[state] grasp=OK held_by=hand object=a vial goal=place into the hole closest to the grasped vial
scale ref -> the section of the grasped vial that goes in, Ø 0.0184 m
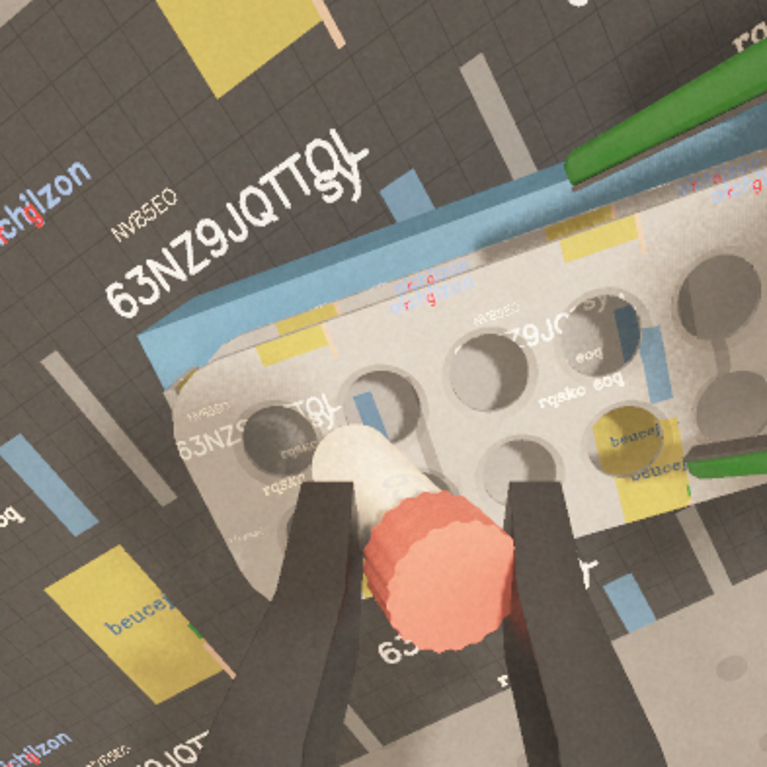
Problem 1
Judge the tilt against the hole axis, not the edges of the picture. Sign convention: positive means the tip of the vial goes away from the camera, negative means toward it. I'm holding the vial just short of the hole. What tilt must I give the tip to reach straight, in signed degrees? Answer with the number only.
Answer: -6
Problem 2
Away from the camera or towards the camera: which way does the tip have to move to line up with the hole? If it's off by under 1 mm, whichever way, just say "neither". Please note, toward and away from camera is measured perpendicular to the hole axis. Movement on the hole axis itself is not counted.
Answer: Towards
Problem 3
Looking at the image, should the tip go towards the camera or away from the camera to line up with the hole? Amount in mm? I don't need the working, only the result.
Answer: 4.6 mm towards
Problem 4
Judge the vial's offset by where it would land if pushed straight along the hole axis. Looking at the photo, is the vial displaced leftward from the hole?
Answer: Yes
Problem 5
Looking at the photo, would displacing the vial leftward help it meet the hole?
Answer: No
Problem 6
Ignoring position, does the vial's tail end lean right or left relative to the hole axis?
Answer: Right
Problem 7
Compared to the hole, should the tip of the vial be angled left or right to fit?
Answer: Right.
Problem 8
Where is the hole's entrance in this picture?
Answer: [381, 411]
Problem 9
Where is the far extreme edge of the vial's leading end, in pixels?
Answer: [346, 499]
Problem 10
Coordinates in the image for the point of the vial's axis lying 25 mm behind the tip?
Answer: [388, 506]
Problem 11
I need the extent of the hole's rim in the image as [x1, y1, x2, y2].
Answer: [342, 372, 420, 448]
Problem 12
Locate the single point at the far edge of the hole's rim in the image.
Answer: [374, 447]
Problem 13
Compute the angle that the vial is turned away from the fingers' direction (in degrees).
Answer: 36
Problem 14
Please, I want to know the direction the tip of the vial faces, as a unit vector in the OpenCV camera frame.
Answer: [-0.36, -0.44, 0.82]
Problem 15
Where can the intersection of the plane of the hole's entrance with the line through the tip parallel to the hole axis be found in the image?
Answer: [361, 425]
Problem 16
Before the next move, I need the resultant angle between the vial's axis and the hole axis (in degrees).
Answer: 21
